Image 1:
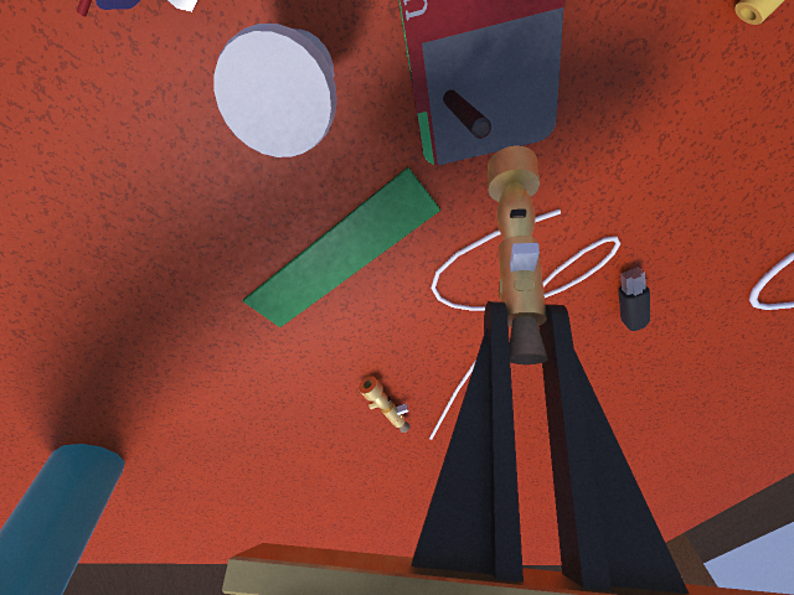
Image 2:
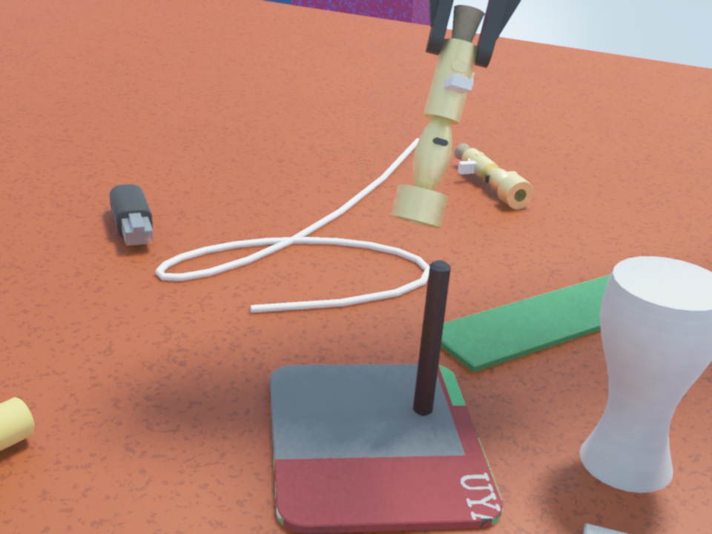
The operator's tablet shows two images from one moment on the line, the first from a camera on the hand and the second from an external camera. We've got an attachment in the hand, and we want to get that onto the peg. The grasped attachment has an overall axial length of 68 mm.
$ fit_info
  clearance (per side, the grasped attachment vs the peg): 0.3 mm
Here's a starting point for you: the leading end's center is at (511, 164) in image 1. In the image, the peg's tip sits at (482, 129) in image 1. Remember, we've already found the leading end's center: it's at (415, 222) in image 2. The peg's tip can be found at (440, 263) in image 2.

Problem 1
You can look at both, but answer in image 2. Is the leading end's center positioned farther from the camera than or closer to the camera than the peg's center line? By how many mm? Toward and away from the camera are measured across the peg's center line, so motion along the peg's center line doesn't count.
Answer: farther, 9 mm
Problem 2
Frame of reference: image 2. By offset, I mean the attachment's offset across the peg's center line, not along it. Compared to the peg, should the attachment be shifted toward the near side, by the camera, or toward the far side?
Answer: Toward the near side, 9 mm.
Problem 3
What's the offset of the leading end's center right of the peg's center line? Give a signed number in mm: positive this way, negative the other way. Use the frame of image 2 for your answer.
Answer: -9
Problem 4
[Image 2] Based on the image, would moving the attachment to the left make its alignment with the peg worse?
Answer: Yes
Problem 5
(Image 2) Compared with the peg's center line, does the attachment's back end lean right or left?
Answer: right
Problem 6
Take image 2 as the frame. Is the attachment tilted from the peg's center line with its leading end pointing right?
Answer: no
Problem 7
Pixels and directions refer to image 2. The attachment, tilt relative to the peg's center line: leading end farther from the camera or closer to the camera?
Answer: closer
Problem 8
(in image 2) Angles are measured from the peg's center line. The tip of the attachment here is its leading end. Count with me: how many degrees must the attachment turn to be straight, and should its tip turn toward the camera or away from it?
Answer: 27 degrees, away from the camera.
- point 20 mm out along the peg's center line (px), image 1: (500, 146)
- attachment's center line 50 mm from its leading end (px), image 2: (454, 66)
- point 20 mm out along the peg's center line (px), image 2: (447, 203)
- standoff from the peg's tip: 9 mm
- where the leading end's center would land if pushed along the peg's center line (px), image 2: (412, 247)
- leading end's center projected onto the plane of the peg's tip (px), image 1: (503, 155)
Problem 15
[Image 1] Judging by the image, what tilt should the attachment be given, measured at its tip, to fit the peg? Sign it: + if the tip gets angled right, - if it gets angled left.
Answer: -9°
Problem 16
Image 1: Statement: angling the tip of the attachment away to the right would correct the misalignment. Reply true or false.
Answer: false
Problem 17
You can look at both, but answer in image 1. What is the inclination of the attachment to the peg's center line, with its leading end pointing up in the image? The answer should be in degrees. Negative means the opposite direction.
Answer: 26
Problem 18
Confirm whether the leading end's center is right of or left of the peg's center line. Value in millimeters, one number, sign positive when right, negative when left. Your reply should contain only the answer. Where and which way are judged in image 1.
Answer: 9
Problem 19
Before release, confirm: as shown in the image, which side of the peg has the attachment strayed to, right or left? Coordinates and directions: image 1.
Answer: Right
